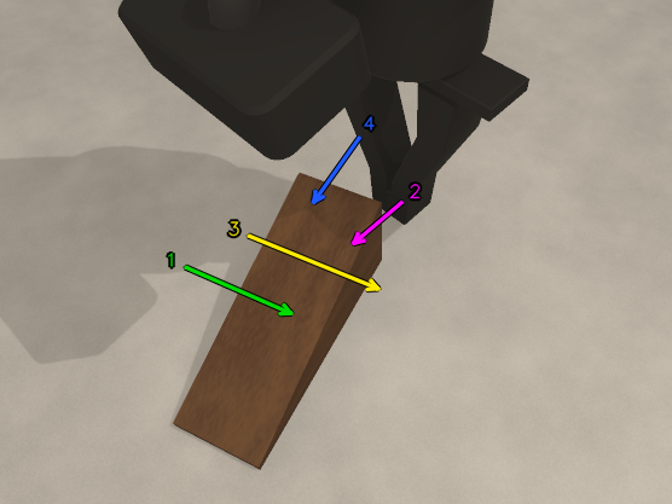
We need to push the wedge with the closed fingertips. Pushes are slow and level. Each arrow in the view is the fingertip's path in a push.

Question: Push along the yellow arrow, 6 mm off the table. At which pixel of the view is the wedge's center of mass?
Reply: (302, 290)

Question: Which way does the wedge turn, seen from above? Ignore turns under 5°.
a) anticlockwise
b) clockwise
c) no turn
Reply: b
